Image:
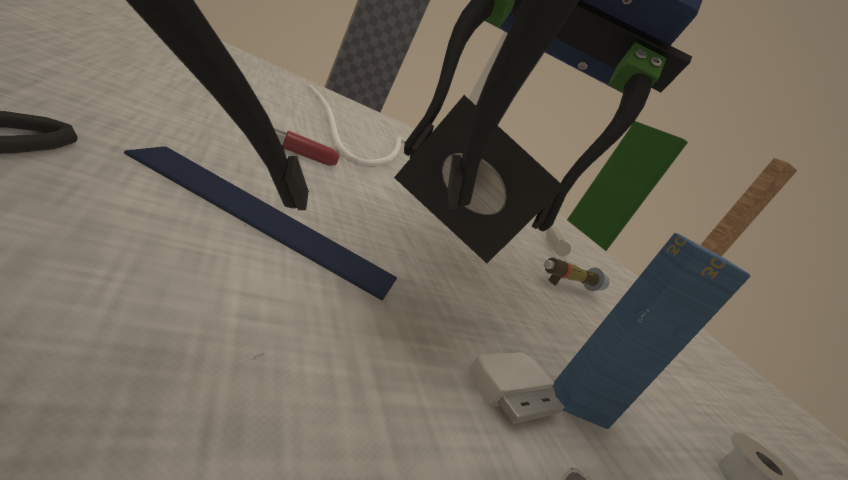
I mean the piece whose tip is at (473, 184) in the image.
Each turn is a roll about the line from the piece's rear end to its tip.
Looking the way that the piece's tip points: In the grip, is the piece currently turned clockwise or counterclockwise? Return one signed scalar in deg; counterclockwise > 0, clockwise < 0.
13

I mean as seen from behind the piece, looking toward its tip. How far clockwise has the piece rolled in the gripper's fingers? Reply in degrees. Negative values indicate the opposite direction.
-13

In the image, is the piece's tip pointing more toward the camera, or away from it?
Toward
